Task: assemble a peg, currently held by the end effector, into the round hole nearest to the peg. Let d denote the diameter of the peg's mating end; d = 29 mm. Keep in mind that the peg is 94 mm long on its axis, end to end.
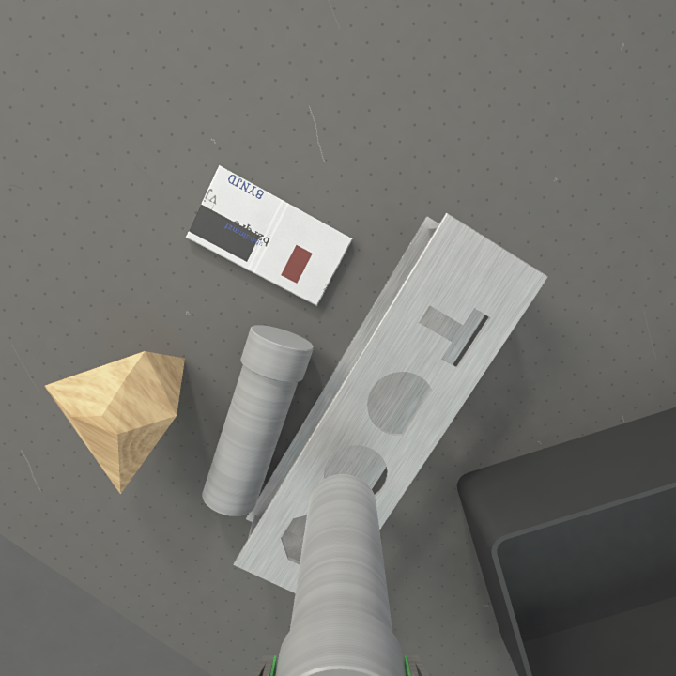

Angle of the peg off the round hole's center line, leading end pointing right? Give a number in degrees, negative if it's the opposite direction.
2
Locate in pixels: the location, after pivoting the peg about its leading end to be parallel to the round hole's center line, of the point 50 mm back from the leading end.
[349, 596]
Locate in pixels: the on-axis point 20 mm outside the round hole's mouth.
[359, 498]
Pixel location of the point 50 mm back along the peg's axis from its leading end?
[341, 589]
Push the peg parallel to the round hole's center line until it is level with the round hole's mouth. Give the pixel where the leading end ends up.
[340, 477]
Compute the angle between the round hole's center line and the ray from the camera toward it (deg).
30°
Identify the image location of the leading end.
[342, 505]
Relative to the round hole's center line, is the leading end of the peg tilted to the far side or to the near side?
Far side
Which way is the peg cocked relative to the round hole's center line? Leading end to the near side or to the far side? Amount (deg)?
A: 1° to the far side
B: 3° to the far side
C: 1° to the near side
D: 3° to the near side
B
